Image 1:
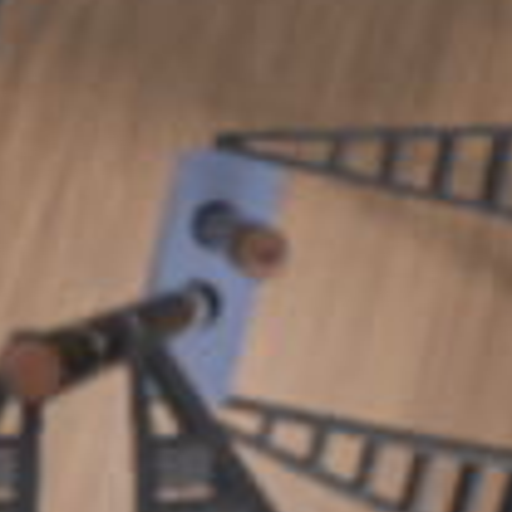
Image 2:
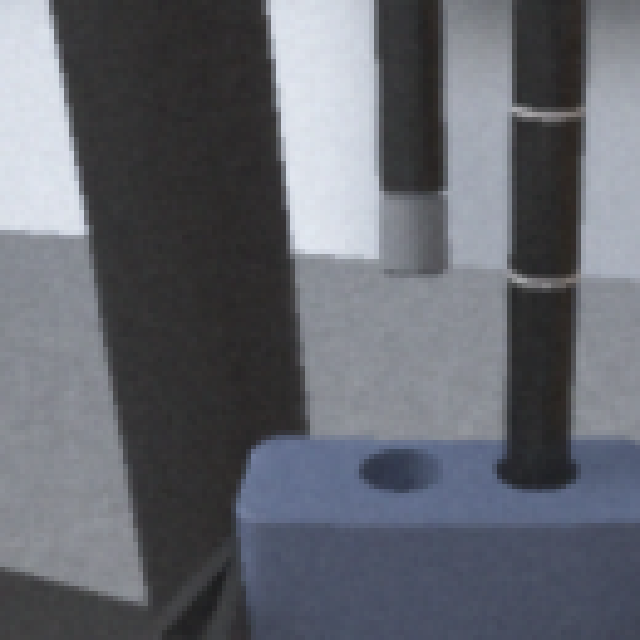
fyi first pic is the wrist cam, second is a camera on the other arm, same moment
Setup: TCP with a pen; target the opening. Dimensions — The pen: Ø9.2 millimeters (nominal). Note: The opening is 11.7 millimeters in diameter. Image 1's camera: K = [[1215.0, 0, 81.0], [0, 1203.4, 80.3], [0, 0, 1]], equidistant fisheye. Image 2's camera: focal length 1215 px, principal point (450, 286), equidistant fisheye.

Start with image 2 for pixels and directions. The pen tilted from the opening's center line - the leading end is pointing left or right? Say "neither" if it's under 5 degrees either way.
neither

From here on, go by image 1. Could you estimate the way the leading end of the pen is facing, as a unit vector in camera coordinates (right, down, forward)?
[0.28, 0.10, 0.95]

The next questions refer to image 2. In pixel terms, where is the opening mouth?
(402, 470)

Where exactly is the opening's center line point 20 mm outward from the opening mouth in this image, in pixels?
(399, 339)

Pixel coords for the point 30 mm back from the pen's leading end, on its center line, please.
(410, 48)

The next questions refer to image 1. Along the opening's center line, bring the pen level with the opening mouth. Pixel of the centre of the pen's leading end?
(176, 291)

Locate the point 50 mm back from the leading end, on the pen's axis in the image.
(123, 333)

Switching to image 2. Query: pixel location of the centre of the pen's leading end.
(415, 274)

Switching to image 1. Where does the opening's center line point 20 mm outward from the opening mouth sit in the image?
(205, 317)

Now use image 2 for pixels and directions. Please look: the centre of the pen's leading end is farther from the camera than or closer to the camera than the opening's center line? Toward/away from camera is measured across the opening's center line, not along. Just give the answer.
farther

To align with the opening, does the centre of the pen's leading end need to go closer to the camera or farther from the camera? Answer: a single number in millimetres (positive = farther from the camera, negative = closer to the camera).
-5.2

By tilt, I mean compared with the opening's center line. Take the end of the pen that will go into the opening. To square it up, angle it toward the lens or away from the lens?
Away from the lens

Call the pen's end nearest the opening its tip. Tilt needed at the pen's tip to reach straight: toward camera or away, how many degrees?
Away, 17°

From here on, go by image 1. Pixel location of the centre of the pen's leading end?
(186, 307)

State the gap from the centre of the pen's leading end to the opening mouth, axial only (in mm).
27.1 mm

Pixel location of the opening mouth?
(196, 305)

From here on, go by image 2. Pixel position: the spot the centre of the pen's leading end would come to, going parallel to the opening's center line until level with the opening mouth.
(417, 450)
